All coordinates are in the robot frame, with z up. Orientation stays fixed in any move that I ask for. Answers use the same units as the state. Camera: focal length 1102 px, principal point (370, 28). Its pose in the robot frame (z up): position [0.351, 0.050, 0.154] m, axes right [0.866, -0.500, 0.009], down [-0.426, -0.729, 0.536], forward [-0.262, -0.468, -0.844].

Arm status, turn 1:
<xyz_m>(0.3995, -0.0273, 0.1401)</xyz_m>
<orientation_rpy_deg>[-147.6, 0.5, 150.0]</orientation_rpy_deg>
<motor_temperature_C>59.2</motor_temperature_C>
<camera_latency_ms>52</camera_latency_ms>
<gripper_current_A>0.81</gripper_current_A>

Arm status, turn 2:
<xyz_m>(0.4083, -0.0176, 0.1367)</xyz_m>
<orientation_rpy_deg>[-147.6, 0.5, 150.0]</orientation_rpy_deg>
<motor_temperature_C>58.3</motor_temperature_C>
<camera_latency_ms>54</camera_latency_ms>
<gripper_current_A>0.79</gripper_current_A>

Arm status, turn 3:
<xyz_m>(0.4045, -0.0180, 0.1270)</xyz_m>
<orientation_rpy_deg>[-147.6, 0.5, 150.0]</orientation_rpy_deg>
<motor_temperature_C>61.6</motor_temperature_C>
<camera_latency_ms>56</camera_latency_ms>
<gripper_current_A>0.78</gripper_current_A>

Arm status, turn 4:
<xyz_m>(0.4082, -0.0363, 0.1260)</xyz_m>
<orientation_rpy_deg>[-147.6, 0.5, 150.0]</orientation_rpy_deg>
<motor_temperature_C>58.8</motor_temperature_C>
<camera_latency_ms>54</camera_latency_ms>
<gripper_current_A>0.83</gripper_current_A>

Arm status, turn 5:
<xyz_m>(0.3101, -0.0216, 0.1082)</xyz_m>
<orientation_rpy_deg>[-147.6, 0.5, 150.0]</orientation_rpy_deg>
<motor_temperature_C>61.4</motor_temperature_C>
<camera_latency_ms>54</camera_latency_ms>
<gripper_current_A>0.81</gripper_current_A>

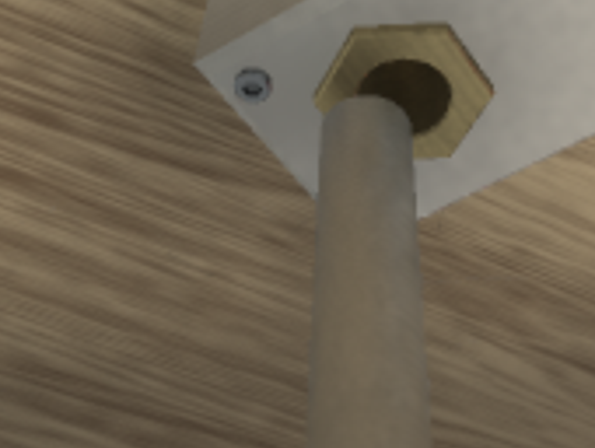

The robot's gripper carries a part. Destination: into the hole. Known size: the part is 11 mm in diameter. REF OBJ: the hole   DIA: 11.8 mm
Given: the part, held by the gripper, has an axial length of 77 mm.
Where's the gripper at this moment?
(0.3101, -0.0216, 0.1082)
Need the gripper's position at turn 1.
(0.3995, -0.0273, 0.1401)
